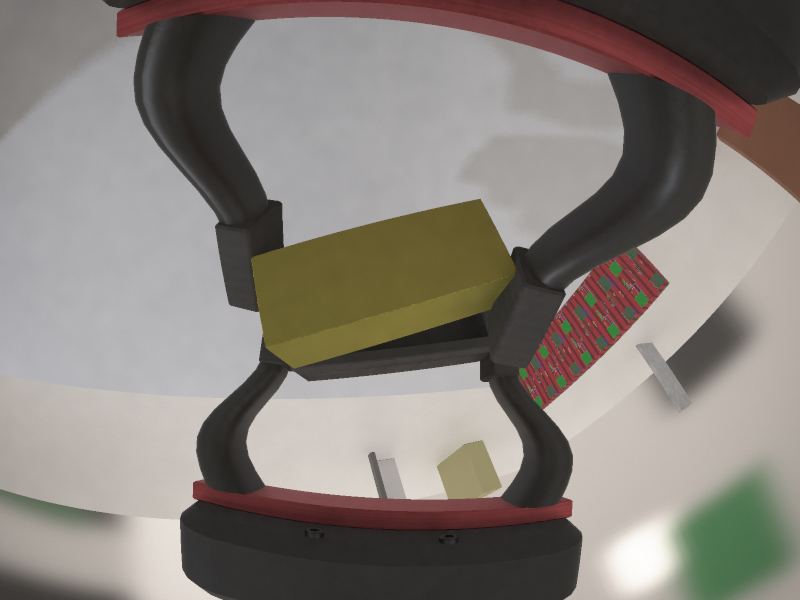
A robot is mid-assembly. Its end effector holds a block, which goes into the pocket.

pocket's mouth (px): (391, 309)
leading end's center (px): (383, 302)
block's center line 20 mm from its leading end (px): (383, 264)
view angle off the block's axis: 21°
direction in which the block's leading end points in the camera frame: [-0.04, 0.37, 0.93]
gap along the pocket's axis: 13.4 mm
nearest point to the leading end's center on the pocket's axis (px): (391, 290)
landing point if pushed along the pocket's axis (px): (383, 320)
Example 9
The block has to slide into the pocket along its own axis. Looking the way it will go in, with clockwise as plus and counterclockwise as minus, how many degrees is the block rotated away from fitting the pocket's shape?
-11°
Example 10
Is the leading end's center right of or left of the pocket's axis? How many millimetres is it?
left, 2.0 mm
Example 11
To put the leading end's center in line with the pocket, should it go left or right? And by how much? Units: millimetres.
right, 2.0 mm
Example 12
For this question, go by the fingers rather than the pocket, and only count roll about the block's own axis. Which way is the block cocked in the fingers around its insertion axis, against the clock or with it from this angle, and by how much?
Against the clock, 30°
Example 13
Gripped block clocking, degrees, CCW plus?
+30°
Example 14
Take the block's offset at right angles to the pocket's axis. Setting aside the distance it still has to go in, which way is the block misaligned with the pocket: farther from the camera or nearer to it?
Nearer
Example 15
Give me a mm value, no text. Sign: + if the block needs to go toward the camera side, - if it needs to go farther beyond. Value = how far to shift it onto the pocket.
-3.2
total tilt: 0°
